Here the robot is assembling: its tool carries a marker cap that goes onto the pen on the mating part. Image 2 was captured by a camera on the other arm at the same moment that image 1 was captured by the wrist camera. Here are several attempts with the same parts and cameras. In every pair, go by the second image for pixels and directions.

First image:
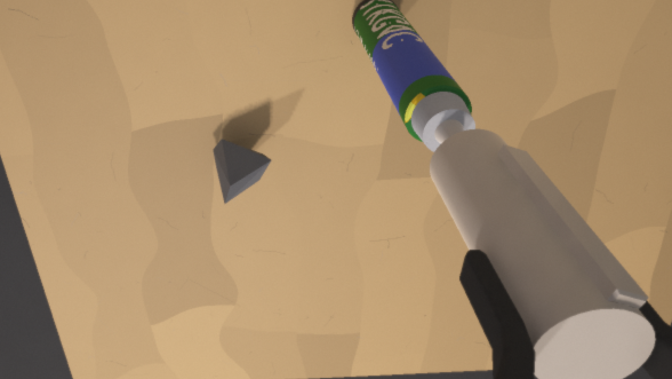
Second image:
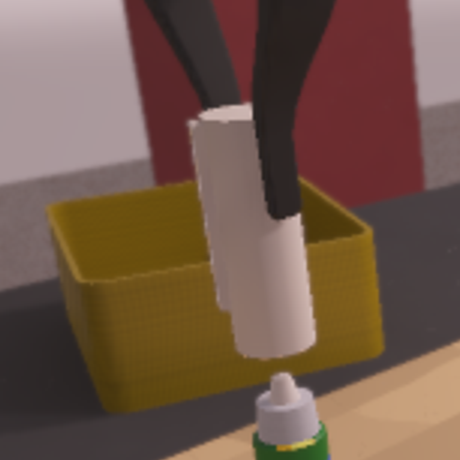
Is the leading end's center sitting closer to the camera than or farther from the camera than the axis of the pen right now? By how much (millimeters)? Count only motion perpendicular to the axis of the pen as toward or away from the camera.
0.0 mm

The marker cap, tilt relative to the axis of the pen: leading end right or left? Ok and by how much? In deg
0°

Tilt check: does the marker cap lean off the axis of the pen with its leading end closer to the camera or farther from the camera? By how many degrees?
0°

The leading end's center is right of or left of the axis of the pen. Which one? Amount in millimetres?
0.0 mm

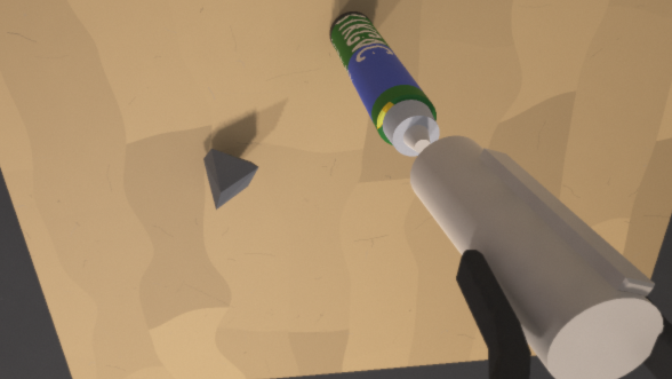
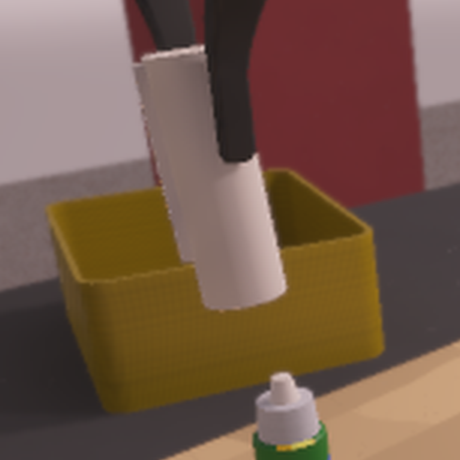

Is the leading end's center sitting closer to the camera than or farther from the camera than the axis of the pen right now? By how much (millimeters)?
closer, 5.0 mm

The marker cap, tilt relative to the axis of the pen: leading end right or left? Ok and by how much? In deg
right, 4°

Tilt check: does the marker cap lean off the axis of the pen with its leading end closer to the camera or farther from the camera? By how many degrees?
closer, 4°

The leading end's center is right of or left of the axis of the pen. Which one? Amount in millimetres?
left, 5.3 mm

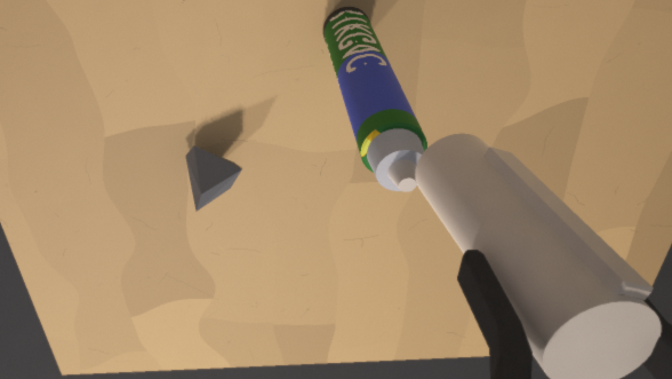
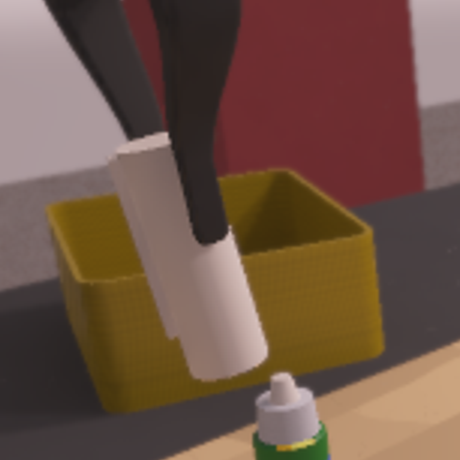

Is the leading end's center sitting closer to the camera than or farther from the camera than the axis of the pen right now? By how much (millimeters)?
farther, 4.2 mm

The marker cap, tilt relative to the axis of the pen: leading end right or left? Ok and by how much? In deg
right, 8°

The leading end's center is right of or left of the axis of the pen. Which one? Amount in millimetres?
left, 11.2 mm

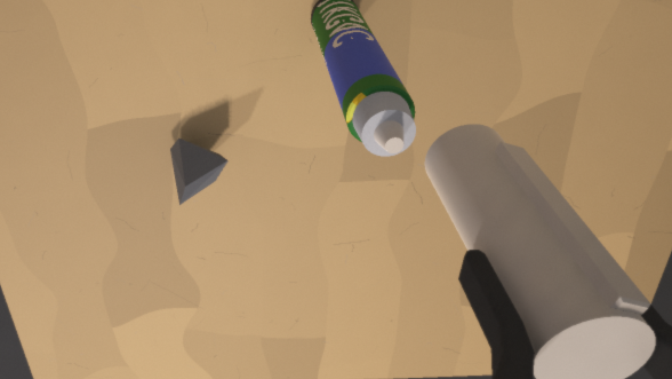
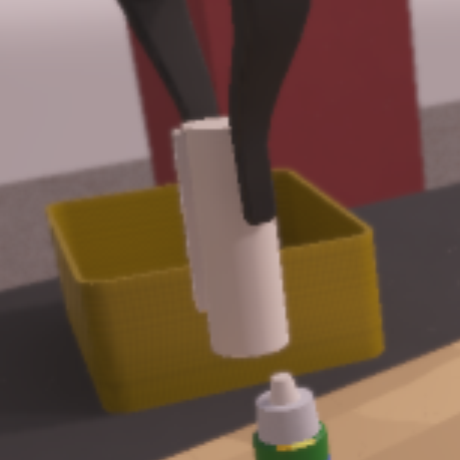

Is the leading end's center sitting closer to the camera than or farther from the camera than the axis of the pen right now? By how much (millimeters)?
farther, 14.5 mm

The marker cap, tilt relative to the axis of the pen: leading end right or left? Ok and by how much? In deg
left, 2°

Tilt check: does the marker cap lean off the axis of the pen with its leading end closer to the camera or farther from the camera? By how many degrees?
closer, 3°

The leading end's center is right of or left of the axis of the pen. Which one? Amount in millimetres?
left, 6.1 mm

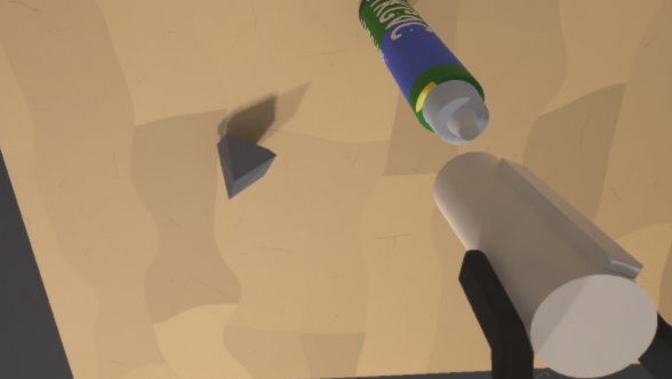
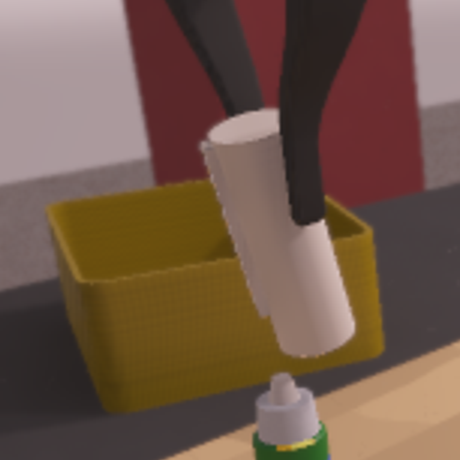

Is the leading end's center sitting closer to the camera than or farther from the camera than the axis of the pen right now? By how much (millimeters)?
farther, 5.2 mm

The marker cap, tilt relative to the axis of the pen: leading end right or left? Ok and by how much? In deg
right, 9°

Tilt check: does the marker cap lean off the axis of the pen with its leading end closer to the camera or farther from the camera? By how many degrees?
farther, 8°

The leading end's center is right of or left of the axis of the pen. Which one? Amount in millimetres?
right, 9.9 mm

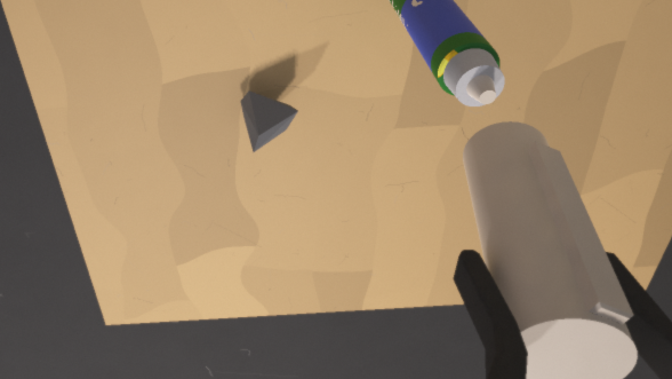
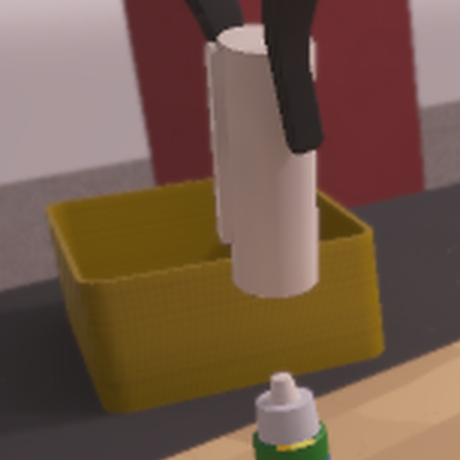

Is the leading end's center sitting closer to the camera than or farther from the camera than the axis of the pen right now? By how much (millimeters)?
closer, 5.9 mm

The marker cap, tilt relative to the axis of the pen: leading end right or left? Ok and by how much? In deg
left, 5°

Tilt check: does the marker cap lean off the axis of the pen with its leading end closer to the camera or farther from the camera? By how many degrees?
farther, 11°

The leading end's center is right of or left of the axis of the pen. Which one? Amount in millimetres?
right, 1.9 mm
